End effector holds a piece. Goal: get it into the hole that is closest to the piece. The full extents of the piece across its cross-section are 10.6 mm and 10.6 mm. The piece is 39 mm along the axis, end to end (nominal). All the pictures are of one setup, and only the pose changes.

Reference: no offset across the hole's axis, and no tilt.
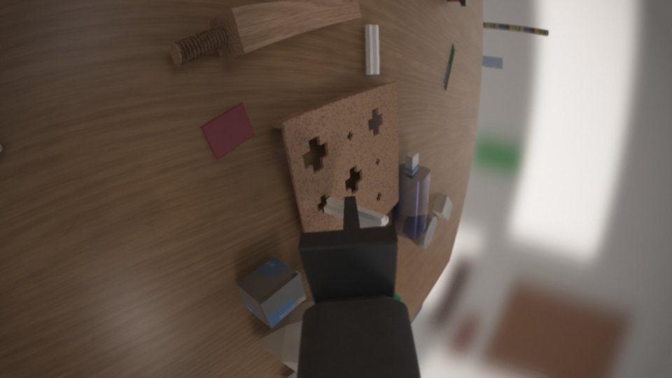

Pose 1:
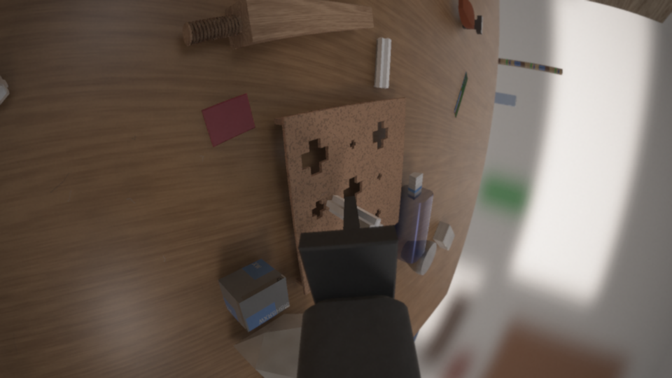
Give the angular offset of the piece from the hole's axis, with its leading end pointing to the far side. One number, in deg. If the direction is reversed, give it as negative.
+9
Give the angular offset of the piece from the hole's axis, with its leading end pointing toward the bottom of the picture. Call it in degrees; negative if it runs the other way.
-7
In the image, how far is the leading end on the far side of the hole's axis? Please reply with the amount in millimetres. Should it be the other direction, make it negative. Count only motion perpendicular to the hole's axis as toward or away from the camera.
+8.4
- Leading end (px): [332, 202]
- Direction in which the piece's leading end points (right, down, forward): [-0.60, -0.32, 0.73]

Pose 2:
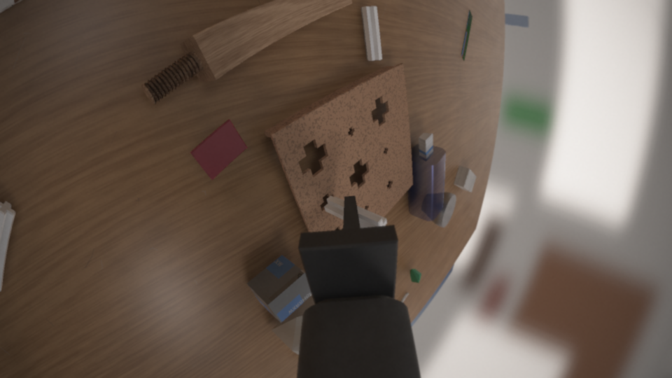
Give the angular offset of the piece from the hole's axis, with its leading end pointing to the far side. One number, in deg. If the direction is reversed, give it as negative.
0
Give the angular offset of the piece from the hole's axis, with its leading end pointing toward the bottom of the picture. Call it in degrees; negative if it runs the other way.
0
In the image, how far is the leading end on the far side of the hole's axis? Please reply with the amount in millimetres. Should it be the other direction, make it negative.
-0.5
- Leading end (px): [330, 203]
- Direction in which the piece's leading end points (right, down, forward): [-0.73, -0.30, 0.61]

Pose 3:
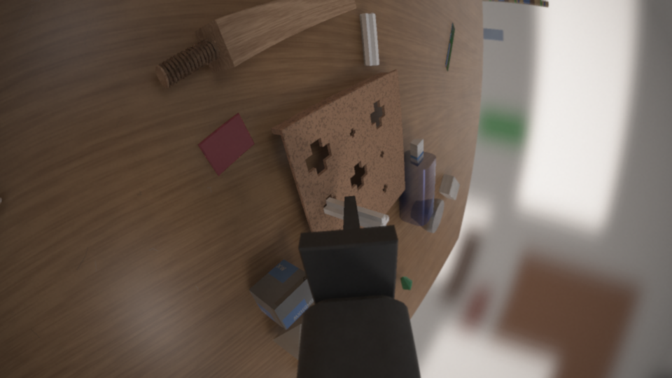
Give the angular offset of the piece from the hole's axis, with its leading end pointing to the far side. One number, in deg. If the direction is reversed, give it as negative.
0
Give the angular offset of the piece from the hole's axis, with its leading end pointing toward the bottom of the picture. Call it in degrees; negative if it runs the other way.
+1
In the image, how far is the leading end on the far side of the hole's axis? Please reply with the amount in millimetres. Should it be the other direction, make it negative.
-1.4
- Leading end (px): [328, 205]
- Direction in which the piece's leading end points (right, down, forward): [-0.80, -0.23, 0.56]
